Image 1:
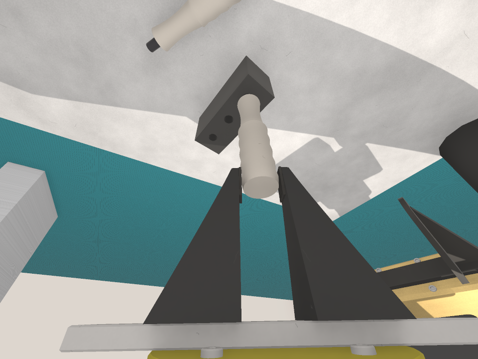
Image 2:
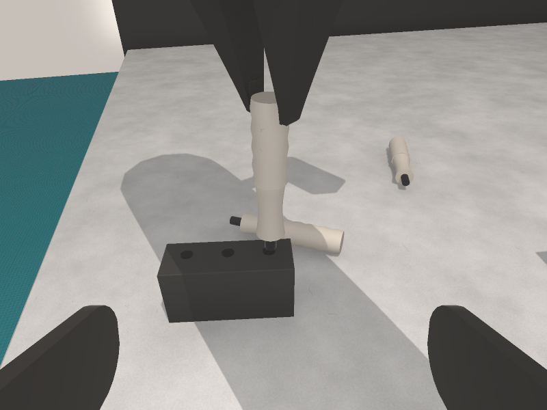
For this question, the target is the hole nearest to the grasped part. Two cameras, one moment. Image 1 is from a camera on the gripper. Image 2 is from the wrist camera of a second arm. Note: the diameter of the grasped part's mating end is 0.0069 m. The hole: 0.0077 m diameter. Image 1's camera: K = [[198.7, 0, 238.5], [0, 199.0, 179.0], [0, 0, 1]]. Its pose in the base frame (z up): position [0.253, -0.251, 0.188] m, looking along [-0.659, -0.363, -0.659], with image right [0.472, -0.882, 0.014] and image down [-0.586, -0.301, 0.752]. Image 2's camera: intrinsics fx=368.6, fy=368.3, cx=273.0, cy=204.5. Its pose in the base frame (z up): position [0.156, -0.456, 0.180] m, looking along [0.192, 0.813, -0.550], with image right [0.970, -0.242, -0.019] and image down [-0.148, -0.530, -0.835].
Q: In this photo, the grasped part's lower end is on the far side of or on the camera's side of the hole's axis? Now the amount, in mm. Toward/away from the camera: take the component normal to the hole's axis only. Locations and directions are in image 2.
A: Far side, 0.9 mm

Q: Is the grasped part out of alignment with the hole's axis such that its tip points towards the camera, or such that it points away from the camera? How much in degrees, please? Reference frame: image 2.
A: Away, 1°

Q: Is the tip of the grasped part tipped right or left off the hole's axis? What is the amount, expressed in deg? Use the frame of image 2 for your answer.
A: Left, 1°
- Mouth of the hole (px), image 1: (247, 98)
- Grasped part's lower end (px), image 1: (247, 97)
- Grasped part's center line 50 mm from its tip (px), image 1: (253, 137)
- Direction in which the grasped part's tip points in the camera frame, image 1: [-0.04, -0.75, 0.66]
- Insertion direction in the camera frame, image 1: [-0.01, -0.75, 0.66]
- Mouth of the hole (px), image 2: (268, 250)
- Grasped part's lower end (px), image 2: (270, 247)
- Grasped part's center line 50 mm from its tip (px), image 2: (270, 172)
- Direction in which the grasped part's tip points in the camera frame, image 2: [0.00, 0.82, 0.57]
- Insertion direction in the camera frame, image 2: [0.02, 0.83, 0.55]
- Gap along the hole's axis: 2.1 mm
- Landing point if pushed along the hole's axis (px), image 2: (270, 249)
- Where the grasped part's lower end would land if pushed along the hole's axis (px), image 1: (247, 96)
